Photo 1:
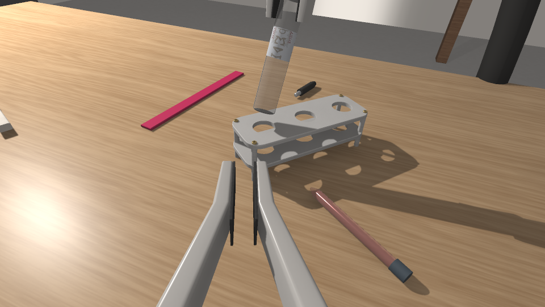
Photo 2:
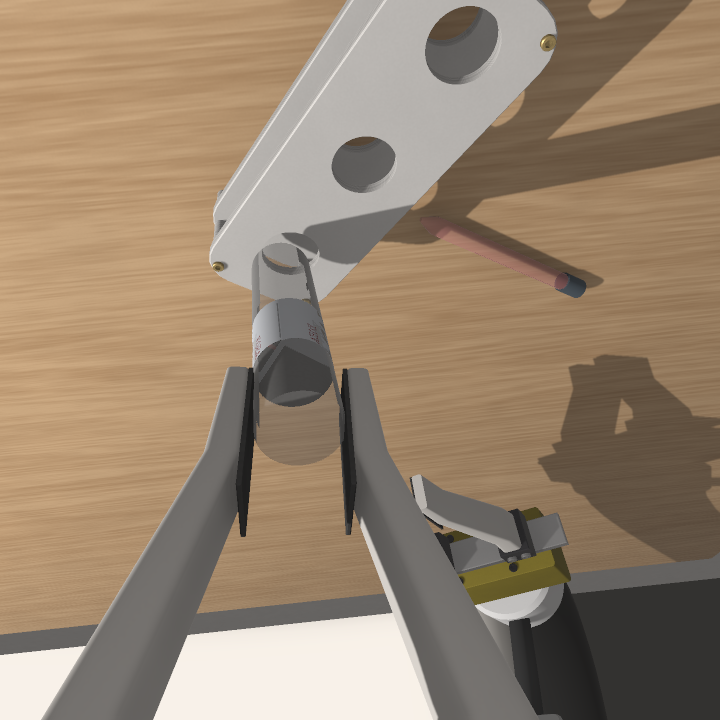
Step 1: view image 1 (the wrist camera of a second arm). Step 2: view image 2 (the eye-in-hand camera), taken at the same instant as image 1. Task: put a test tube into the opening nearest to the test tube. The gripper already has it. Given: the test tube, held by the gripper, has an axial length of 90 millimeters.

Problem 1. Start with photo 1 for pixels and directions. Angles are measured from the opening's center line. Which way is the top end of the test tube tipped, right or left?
It's tipped right.
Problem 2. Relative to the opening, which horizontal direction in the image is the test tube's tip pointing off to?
Left
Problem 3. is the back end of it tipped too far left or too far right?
right
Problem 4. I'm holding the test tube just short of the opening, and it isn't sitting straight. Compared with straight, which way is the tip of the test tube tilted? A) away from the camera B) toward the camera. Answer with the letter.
B
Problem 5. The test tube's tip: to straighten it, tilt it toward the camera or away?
Away, by 19°.
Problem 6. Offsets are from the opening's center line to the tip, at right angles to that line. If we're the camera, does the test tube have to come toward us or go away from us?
toward us
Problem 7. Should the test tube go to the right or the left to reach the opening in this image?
The right
